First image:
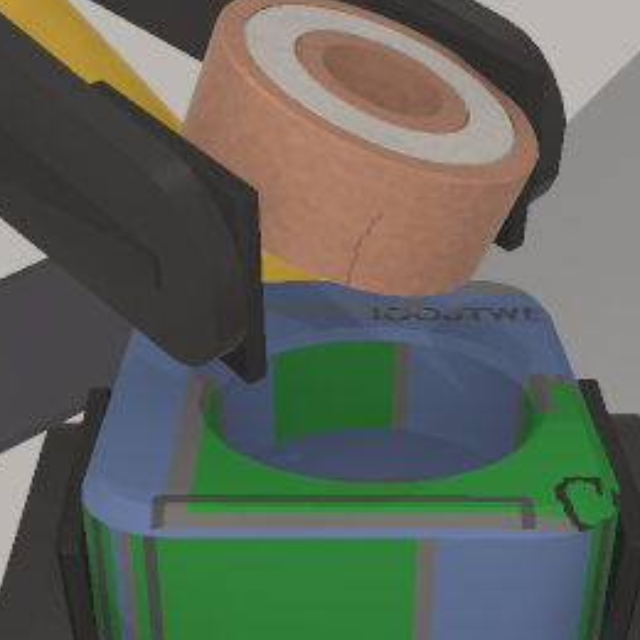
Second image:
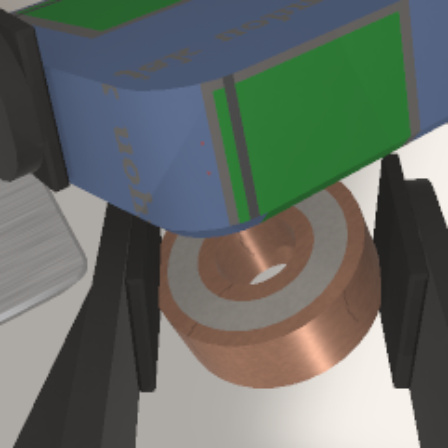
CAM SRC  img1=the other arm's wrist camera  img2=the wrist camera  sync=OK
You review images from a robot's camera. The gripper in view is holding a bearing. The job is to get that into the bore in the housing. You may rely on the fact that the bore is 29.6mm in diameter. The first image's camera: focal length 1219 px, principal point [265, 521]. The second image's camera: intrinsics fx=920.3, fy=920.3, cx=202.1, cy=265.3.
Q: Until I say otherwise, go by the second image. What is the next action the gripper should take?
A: Swing the bearing's rear end 12.0 degrees left and 20.9 degrees closer to the camera, pivoting on its leading end. Shift the bearing 0.9 mm left and 8.0 mm farther from the camera. Then push it straight in.
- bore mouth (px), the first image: [371, 396]
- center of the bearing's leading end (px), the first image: [333, 194]
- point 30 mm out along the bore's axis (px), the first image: [381, 52]
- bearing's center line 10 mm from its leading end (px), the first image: [377, 93]
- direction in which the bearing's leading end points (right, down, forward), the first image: [-0.34, 0.68, 0.66]
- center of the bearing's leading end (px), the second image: [254, 249]
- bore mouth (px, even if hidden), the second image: [219, 111]
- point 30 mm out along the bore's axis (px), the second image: [258, 304]
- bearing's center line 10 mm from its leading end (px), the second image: [278, 291]
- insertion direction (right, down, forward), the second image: [-0.20, -0.85, -0.49]
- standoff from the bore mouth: 16.5 mm
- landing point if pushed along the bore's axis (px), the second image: [231, 132]
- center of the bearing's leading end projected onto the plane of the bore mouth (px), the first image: [331, 362]
